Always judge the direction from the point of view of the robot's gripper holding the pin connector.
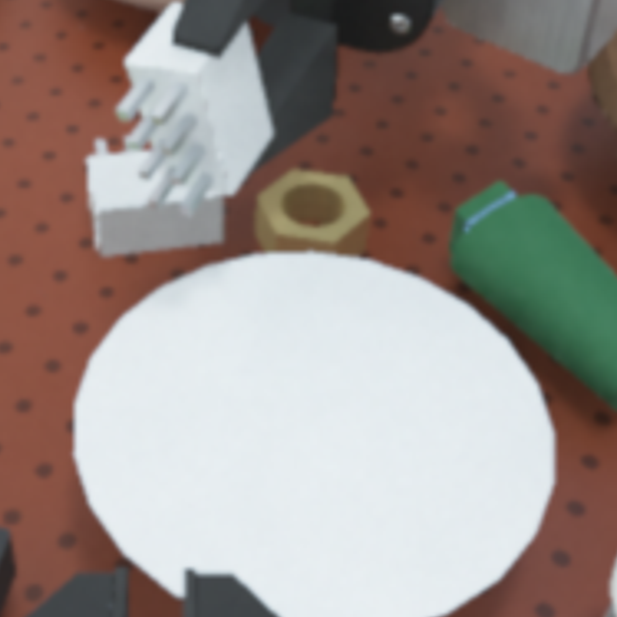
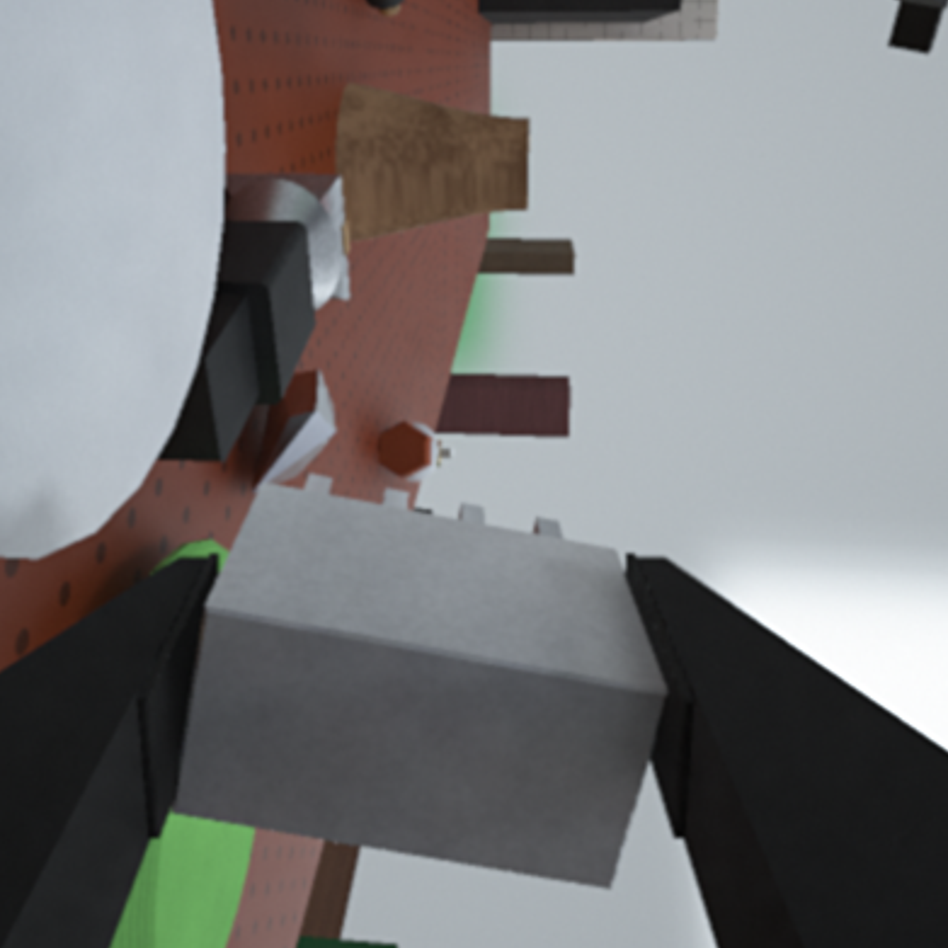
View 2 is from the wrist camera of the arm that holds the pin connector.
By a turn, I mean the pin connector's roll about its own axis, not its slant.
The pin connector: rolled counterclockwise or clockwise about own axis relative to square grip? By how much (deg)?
Clockwise, 12 degrees

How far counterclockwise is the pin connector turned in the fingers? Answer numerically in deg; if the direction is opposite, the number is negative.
-12
